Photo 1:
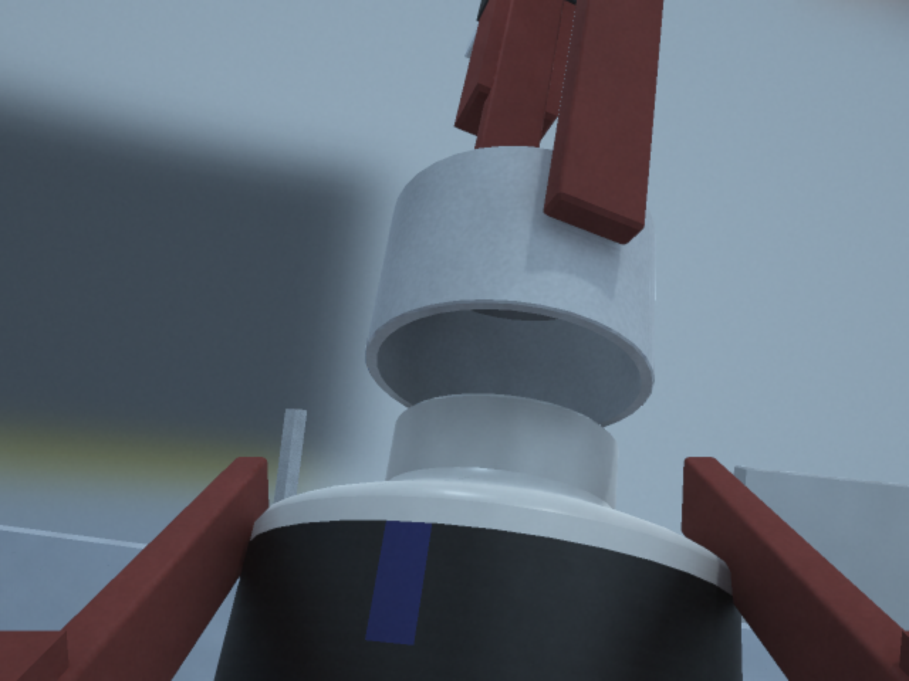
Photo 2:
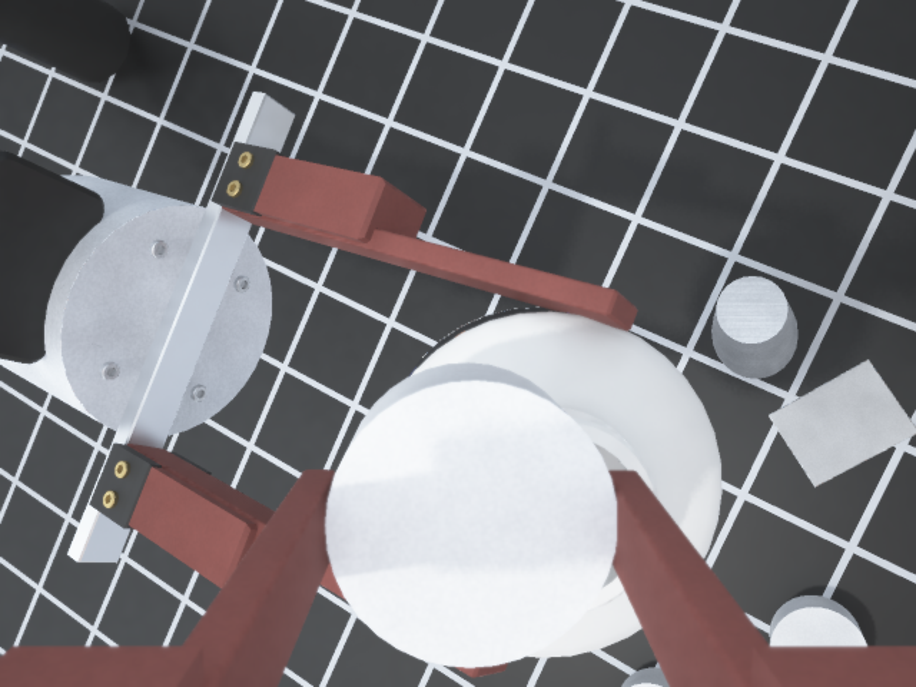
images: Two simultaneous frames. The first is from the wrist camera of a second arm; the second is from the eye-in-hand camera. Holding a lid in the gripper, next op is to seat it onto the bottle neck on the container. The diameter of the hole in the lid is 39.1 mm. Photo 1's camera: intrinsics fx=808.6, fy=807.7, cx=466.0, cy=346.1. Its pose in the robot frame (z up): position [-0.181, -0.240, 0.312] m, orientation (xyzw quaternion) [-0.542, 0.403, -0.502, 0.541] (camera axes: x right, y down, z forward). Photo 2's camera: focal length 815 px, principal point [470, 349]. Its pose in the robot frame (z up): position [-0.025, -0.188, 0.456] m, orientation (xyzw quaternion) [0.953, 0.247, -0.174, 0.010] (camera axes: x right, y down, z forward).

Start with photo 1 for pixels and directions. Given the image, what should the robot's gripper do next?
Move the lid 0.9 mm right and 18.5 mm to the far side. Then guide it straight on.

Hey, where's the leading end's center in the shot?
[506, 379]

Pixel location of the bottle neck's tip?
[505, 438]

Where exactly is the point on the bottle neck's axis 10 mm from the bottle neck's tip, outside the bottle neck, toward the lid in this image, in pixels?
[511, 384]

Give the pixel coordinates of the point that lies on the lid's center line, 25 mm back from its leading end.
[521, 244]

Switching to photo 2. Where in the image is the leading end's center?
[465, 481]

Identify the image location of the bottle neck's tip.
[559, 519]

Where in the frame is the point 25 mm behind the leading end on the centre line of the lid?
[472, 523]

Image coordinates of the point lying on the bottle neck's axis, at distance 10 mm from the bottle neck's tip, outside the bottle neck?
[566, 536]

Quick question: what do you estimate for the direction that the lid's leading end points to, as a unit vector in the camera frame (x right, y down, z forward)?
[-0.04, -0.09, 1.00]

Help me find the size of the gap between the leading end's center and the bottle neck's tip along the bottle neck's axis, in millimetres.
2.2 mm

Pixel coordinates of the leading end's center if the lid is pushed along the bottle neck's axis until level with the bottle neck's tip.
[465, 478]

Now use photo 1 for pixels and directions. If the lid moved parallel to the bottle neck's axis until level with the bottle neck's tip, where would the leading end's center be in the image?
[505, 392]
